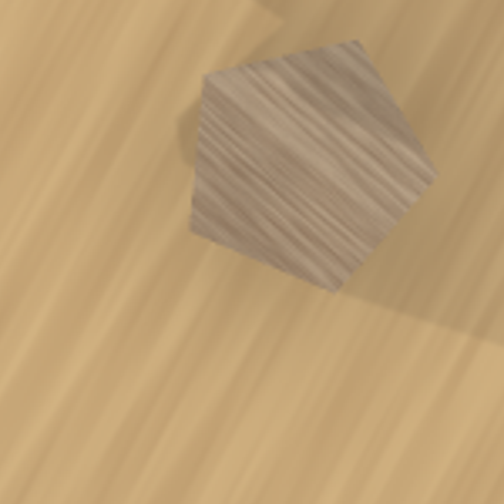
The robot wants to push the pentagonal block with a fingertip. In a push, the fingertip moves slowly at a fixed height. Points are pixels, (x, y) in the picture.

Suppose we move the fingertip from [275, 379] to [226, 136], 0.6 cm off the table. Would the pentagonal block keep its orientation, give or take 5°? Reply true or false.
false
